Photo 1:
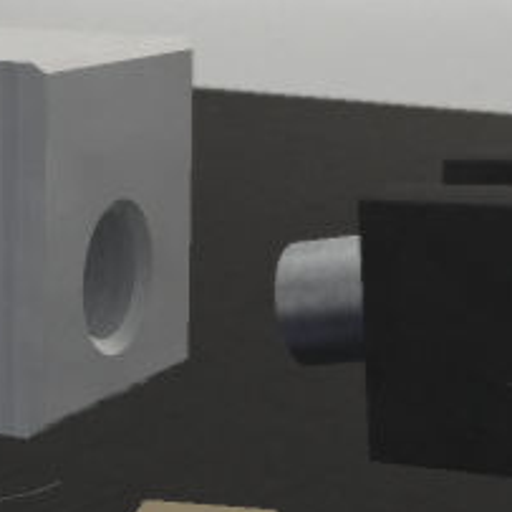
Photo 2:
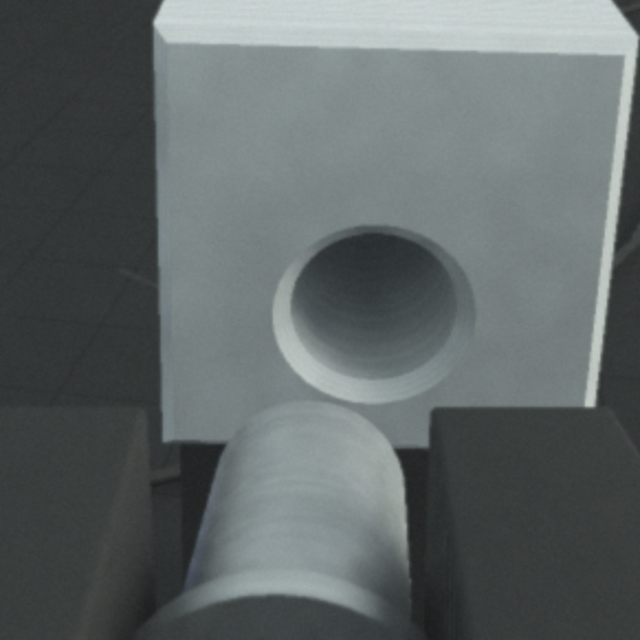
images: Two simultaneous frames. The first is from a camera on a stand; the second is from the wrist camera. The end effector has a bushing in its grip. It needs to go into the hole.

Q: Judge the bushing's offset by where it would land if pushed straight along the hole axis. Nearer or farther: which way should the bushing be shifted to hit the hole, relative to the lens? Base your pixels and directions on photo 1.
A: Farther
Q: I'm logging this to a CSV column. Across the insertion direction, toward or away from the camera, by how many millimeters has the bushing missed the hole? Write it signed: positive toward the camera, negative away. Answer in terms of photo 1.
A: 4.7
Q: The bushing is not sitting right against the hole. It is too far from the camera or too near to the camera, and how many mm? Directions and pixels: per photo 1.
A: Too near to the camera, by 4.7 mm.
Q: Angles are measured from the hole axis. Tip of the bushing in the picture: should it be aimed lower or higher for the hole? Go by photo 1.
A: higher
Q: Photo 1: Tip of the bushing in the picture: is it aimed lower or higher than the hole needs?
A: lower
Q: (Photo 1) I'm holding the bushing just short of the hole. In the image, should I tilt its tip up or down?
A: Up
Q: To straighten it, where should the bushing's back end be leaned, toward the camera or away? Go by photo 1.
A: It should be leaned away from the camera.
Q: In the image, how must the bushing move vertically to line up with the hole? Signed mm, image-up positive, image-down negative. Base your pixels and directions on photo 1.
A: +0.8 mm
